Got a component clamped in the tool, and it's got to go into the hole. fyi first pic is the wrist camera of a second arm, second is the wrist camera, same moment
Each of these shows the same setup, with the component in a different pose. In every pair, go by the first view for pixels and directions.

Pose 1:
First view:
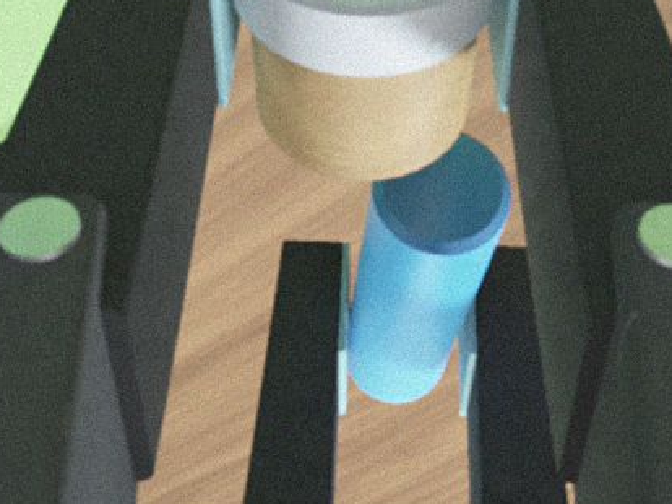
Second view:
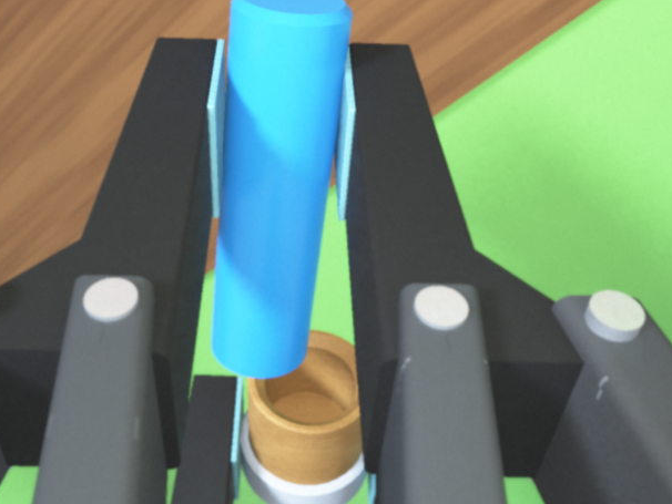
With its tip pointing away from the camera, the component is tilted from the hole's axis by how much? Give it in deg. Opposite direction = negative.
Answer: -10

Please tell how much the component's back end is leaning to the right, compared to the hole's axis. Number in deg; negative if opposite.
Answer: -4

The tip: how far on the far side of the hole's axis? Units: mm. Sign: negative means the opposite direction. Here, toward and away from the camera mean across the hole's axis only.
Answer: -2.7
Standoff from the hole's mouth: 11.1 mm

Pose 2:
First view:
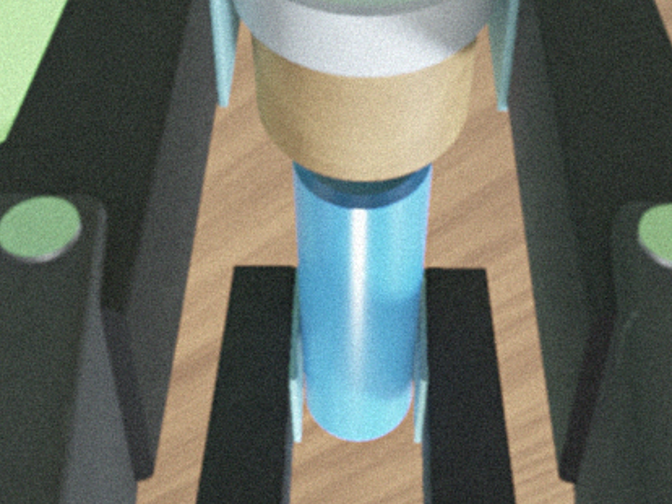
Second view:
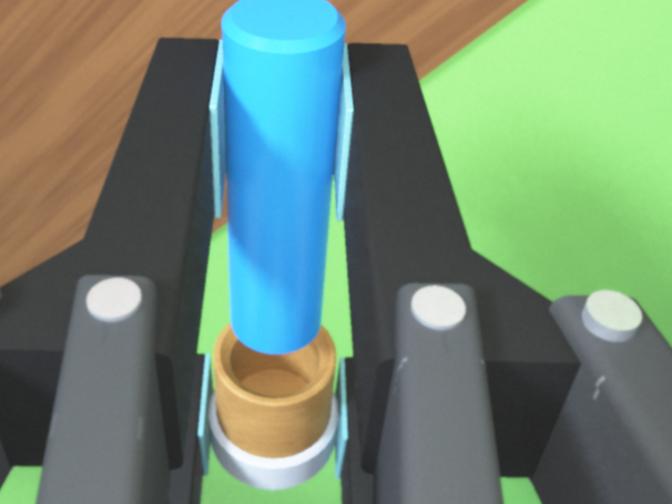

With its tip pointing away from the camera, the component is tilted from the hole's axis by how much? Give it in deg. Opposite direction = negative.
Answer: 0

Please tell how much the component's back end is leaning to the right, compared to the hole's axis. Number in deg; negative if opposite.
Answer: 0

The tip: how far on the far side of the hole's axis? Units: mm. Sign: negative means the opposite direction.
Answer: 0.0
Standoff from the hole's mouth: 8.3 mm

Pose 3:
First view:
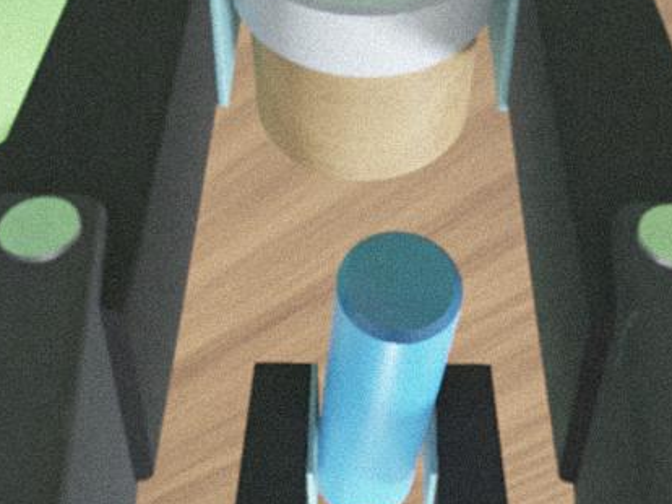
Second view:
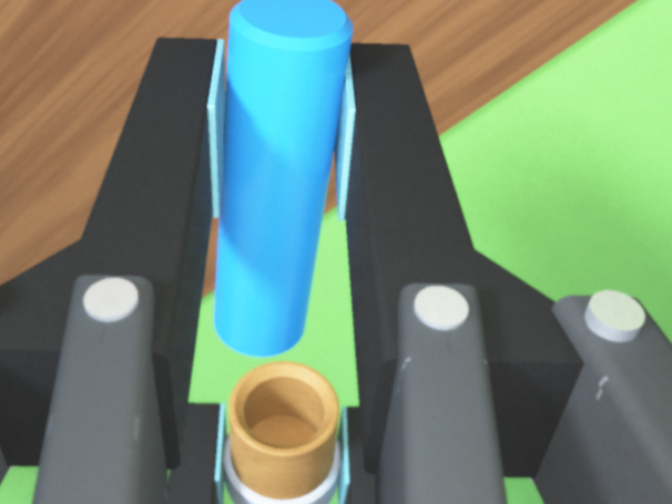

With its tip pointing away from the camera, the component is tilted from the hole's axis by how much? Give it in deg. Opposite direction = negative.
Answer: -1

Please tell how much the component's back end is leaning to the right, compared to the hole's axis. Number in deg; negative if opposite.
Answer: -4

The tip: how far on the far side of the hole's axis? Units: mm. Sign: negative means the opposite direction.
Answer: -4.1
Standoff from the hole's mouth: 29.5 mm
